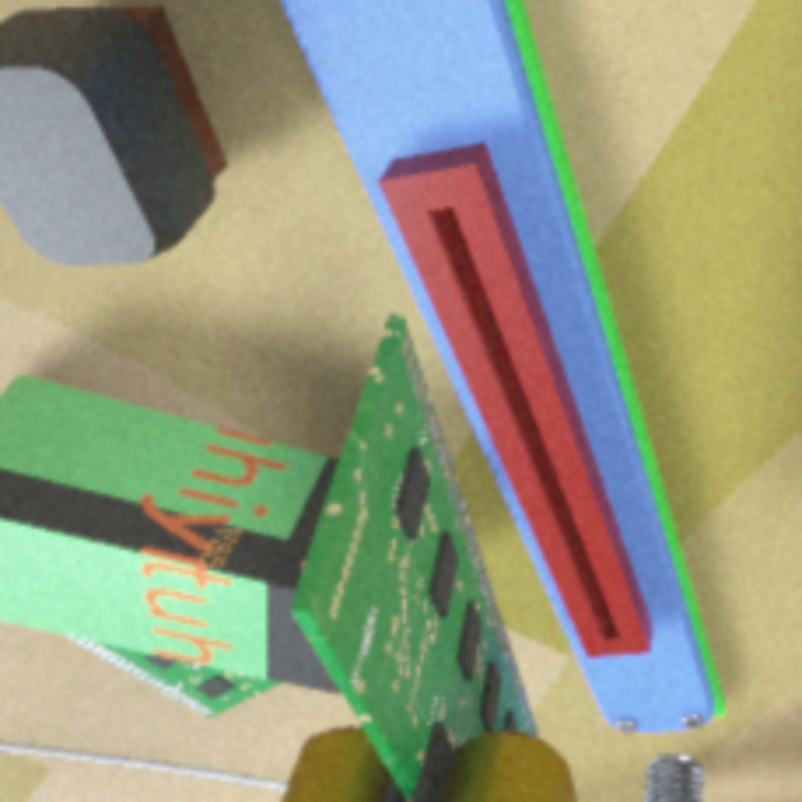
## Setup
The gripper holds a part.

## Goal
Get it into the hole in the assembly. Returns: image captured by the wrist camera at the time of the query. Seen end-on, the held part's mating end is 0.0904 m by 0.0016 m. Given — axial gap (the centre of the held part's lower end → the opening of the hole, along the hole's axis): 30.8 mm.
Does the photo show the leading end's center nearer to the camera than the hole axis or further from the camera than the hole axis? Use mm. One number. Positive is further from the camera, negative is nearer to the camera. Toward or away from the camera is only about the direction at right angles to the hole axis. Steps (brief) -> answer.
Leading end at (483, 575), hole at (544, 468)
Gap along the axis ≈ 30.8 mm
Pushed straight in, it lands at (521, 439)
Its miss has a component of 21.8 px nearer to the camera
Scale that way ≈ 4.5 px/mm
Offset = 21.8 / 4.5 = 4.8 mm
So: -4.8
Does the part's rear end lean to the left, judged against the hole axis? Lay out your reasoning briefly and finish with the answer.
Leading end at (483, 575)
20 mm back along its center line: (460, 697)
If it were straight, that would be at (452, 689)
The difference has a component of 9.9 px to the right
At about 7.9 px/mm, that's 9.9 / 7.9 = 1.3 mm
Its rear end leans asin(1.3 / 20) = 4° that way, so its leading end points to the left
So: No
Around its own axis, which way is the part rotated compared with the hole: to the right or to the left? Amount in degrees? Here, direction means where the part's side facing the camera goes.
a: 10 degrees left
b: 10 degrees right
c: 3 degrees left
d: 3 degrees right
b
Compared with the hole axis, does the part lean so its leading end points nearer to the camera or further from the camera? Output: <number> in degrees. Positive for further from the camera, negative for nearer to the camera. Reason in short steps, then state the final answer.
Leading end at (483, 575)
20 mm back along its center line: (460, 697)
If it were straight, that would be at (452, 689)
The difference has a component of 6.5 px further from the camera
At about 4.39 px/mm, that's 6.5 / 4.39 = 1.5 mm
Its rear end leans asin(1.5 / 20) = 4° that way, so its leading end points nearer to the camera
So: -4
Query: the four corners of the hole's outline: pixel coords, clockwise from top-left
(432, 218), (454, 215), (619, 636), (603, 638)
